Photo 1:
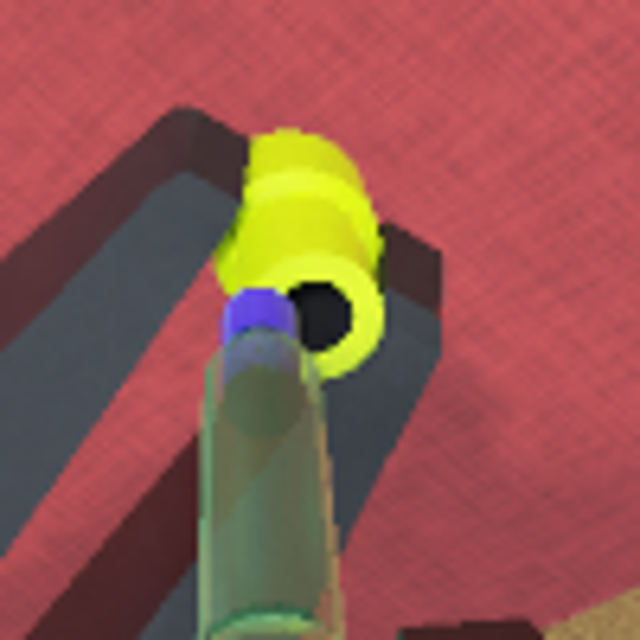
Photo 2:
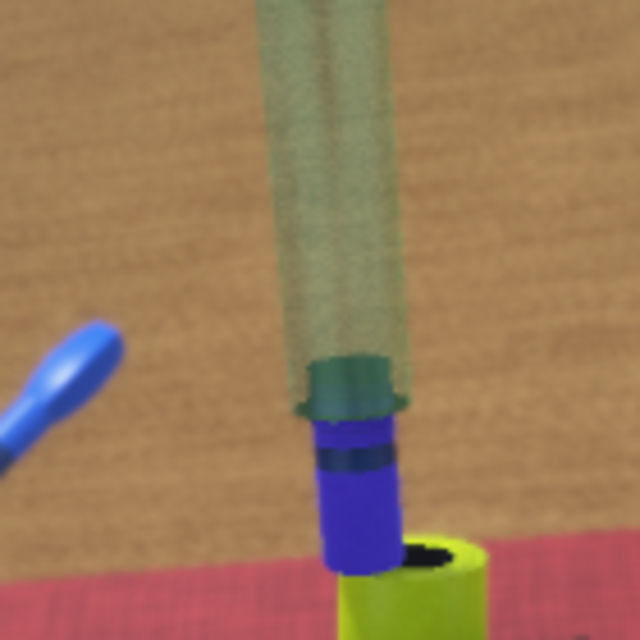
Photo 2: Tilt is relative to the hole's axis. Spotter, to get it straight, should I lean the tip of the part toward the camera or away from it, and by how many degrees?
Toward the camera, 2°
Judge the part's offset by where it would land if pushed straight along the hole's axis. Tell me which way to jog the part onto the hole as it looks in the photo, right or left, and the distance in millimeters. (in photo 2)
Right, 3.4 millimeters
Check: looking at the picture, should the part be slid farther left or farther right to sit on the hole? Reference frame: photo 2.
Farther right
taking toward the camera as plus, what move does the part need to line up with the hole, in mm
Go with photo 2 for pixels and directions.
-2.3 mm
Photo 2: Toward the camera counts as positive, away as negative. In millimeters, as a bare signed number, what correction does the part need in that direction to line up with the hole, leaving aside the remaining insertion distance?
-2.3
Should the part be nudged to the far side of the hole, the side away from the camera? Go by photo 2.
Yes
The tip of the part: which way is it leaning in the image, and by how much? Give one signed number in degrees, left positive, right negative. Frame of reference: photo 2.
-3°
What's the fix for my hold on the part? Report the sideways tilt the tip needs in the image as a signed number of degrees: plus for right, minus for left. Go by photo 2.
-3°
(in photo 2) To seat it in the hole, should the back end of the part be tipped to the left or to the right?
right
